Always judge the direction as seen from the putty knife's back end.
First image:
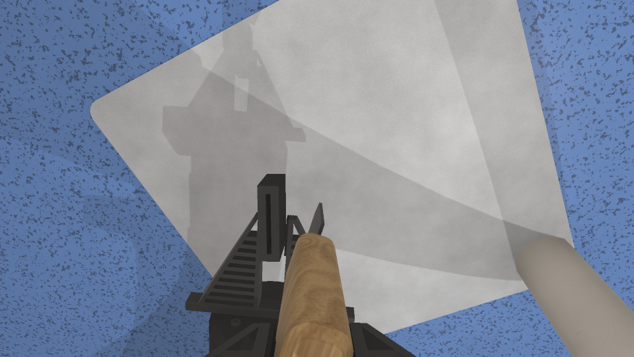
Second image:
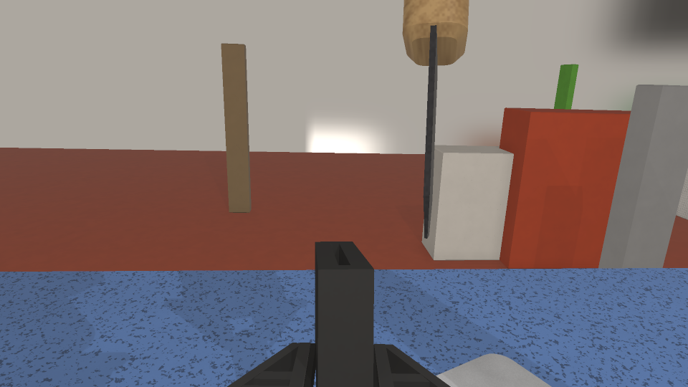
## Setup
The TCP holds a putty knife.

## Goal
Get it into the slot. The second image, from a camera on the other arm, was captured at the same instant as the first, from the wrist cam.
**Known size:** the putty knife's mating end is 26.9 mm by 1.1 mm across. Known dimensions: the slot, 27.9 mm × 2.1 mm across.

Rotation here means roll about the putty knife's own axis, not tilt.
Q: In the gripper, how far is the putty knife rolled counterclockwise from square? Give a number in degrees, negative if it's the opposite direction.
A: -18
